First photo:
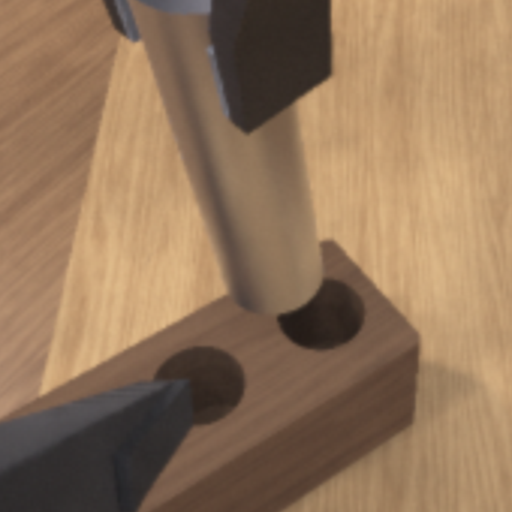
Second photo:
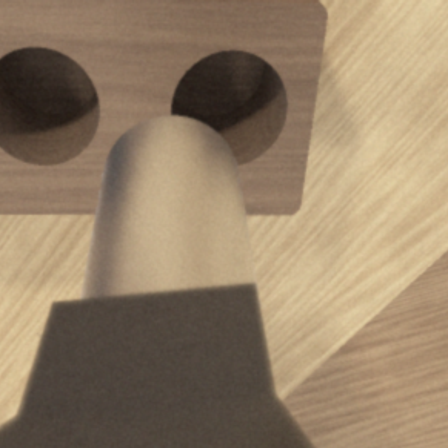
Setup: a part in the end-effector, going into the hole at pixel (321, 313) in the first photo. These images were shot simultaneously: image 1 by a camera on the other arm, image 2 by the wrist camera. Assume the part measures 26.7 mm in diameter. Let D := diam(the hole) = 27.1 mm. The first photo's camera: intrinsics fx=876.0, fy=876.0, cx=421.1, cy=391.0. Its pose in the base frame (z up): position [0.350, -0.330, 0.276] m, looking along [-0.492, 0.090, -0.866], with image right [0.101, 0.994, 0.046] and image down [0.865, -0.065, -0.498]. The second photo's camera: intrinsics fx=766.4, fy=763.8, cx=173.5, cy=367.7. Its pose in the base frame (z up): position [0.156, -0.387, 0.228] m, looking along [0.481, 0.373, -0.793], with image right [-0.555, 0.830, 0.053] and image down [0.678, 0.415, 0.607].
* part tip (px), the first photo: (273, 272)
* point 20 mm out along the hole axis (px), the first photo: (317, 273)
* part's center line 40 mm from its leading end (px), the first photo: (247, 169)
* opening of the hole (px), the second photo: (229, 111)
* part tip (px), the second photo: (171, 183)
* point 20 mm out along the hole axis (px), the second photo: (239, 143)
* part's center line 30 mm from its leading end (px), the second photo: (170, 259)
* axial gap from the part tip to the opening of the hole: 34.5 mm
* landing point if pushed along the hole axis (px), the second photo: (163, 121)
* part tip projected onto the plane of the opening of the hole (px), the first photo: (284, 343)
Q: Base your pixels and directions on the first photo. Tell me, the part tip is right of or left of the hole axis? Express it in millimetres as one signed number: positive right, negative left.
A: -12.1
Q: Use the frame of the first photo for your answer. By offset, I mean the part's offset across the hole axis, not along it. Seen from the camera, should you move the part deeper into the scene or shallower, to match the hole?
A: Deeper
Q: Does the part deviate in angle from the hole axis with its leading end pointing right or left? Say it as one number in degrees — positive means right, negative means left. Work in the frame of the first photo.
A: 3
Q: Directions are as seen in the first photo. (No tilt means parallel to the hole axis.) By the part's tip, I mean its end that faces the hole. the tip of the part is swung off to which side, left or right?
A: right
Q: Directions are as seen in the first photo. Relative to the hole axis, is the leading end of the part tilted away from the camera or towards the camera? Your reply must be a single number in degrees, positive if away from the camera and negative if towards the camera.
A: 2
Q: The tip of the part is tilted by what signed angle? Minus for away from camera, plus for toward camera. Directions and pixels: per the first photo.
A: -2°
